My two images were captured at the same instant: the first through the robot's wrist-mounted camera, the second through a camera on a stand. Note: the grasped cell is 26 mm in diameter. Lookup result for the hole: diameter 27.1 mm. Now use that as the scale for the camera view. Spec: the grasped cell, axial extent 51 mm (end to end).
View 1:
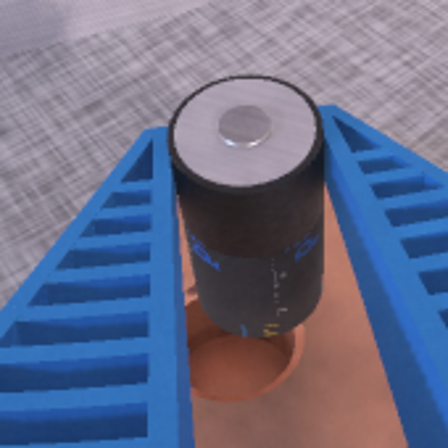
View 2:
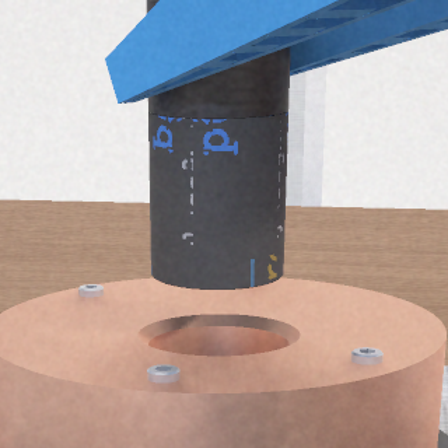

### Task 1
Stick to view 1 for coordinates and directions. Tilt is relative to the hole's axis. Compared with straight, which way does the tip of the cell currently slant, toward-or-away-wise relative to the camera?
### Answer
Away from the camera
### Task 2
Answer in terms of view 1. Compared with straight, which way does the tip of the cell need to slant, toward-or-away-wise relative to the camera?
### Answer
Toward the camera
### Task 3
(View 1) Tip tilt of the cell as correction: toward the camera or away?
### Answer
As correction, the tip should be tilted 2° toward the camera.
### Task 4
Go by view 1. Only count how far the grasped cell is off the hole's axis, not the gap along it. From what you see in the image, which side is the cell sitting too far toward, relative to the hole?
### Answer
The right
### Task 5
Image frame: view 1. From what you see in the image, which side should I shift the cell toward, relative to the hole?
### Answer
The left
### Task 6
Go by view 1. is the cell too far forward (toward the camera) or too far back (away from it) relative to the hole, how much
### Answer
too far back, 7 mm
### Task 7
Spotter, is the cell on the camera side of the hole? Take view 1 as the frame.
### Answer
No
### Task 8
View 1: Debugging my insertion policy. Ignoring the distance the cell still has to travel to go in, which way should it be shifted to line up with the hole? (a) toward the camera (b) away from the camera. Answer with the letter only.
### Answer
a
